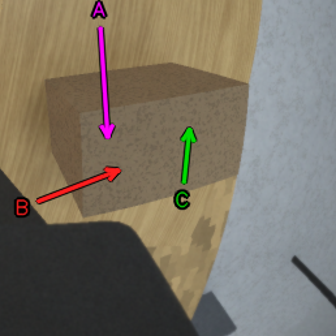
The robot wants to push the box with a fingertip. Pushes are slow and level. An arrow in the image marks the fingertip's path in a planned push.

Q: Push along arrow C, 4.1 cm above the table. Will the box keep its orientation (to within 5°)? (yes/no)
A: no
